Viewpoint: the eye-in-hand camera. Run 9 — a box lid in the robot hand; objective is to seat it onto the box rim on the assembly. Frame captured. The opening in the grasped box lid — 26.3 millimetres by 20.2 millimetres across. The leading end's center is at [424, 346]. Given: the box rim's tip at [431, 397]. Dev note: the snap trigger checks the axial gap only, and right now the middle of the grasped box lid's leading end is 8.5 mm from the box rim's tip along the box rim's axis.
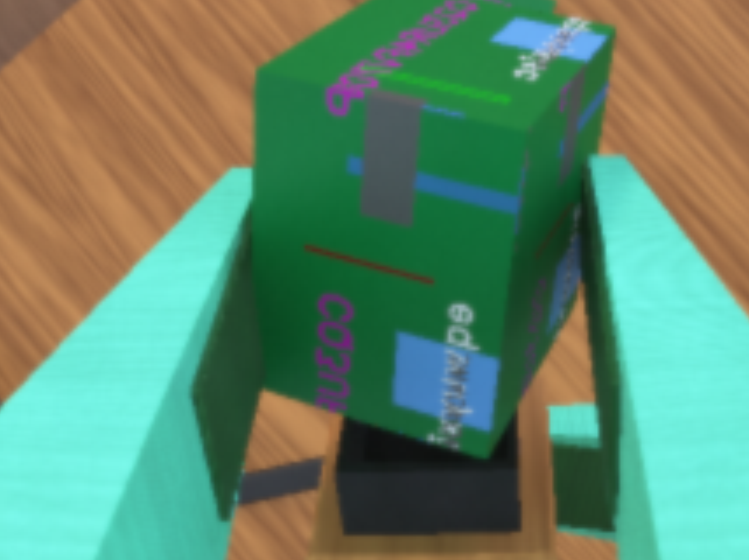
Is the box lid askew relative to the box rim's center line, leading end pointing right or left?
Left
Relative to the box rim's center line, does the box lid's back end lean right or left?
Right
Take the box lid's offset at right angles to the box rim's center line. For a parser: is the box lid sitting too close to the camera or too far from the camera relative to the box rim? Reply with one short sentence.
It is too close to the camera.
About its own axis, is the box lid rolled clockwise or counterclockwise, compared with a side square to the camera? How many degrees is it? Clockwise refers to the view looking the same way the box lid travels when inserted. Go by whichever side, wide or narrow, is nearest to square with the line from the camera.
19 degrees clockwise
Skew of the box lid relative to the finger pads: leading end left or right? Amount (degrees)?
8 degrees left
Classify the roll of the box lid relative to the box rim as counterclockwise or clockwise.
Clockwise
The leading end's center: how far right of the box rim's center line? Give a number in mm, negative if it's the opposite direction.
-0.2
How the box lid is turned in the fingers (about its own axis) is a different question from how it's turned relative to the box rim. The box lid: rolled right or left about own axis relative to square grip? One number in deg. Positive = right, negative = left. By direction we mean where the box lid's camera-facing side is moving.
-19
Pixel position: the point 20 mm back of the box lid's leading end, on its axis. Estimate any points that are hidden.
[439, 175]
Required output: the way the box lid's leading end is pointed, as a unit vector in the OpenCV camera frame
[-0.10, 0.92, 0.38]
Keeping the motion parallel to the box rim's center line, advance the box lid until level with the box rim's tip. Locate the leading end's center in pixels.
[430, 409]
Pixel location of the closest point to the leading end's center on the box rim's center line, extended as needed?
[425, 334]
